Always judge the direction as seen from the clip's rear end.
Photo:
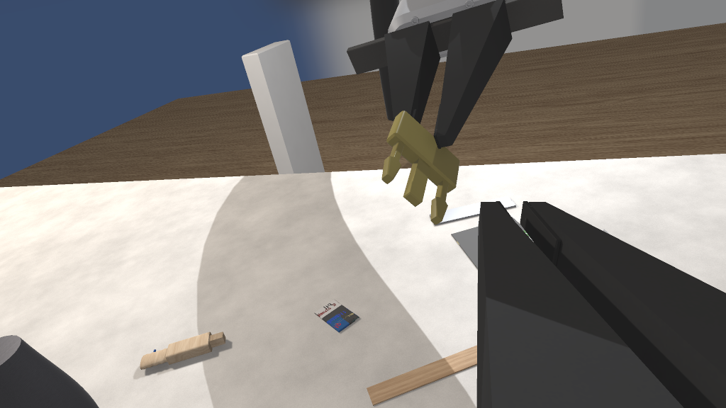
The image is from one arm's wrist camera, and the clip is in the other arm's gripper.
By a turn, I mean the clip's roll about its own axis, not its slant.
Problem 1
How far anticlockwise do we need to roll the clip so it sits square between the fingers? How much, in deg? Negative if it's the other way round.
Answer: 29
